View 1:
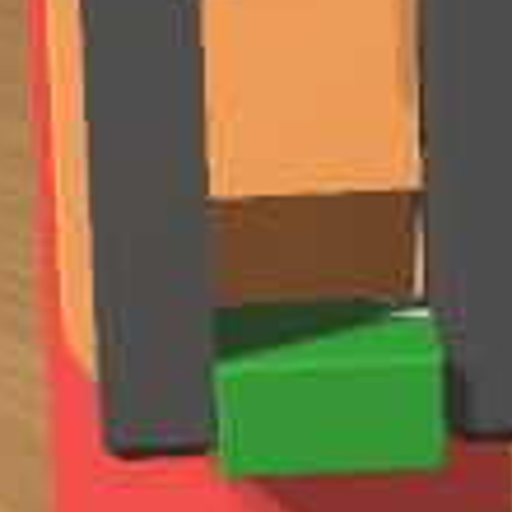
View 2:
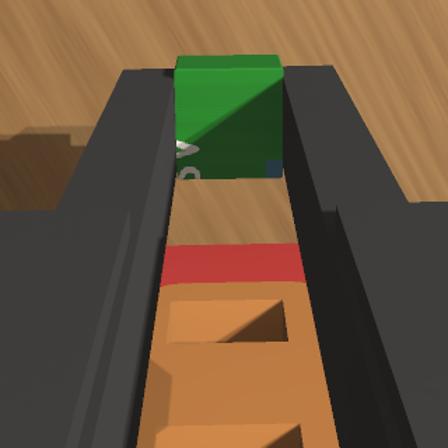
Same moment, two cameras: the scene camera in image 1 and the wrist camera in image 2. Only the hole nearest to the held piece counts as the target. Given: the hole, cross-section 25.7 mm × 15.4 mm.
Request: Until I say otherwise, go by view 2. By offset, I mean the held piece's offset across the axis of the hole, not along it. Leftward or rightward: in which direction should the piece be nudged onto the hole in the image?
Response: Leftward
